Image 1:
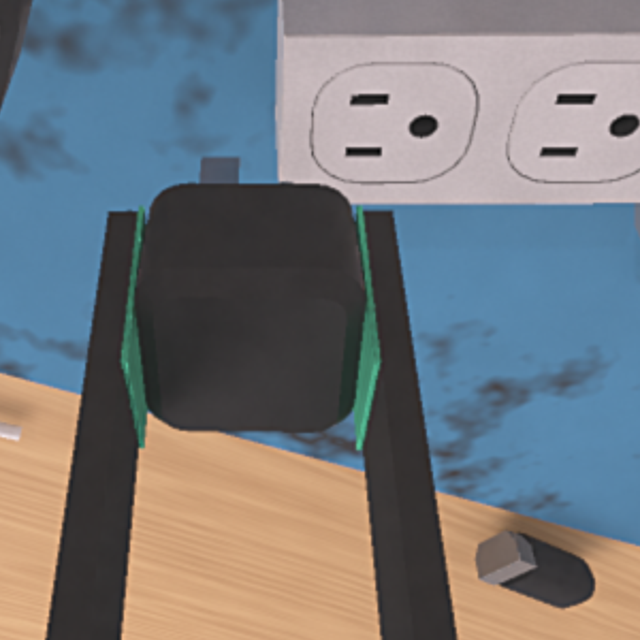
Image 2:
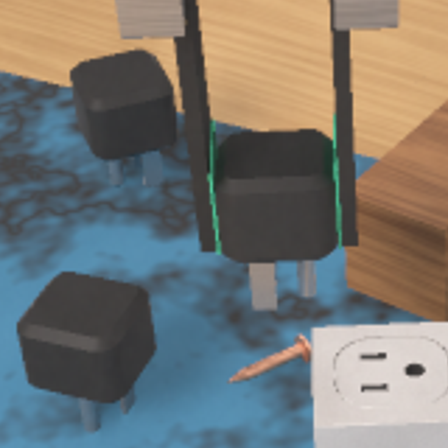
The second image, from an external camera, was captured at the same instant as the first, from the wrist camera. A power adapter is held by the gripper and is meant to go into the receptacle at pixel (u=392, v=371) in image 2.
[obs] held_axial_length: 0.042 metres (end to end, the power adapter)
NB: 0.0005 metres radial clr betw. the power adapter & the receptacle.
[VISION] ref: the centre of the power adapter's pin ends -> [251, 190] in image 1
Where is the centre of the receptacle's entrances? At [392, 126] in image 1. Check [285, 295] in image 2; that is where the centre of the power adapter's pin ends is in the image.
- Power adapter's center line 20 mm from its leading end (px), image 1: [250, 265]
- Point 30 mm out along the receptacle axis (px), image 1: [414, 234]
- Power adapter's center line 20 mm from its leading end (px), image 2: [280, 228]
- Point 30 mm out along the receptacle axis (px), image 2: [390, 283]
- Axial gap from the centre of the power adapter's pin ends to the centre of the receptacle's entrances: 24.1 mm
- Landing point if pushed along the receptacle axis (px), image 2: [290, 364]
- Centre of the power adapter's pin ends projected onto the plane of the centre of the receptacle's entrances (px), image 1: [251, 107]
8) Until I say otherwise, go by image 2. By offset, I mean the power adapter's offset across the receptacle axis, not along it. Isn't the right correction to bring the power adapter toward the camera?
Yes
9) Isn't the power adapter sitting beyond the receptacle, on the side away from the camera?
Yes
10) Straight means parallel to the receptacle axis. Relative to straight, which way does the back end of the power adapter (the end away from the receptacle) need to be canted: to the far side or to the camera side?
Camera side
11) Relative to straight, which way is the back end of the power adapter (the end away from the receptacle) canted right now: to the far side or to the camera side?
Far side
